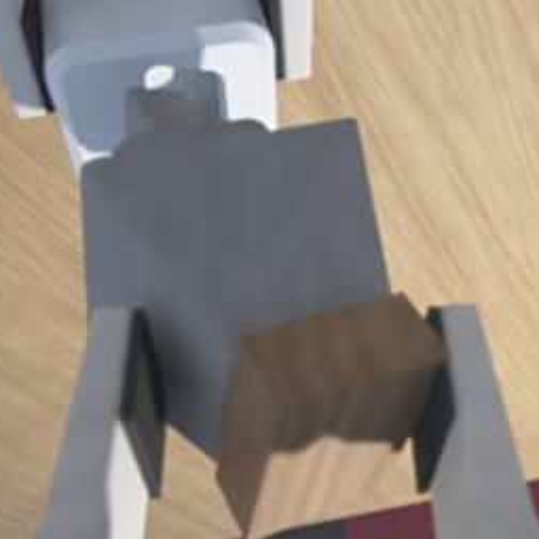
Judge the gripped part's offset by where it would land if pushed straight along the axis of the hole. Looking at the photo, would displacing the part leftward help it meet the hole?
No
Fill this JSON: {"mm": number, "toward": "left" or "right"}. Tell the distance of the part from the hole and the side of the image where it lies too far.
{"mm": 6.8, "toward": "left"}
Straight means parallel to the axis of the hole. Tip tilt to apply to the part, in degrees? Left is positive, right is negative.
-14°
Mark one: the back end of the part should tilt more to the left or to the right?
left
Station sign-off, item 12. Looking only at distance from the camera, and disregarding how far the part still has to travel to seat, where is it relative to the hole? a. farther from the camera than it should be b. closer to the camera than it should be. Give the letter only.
b
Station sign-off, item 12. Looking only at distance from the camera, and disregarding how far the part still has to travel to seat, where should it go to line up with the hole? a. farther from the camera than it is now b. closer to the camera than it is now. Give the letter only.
a
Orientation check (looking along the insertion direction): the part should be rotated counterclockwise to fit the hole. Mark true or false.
True
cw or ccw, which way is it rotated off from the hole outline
cw
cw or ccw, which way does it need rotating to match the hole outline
ccw
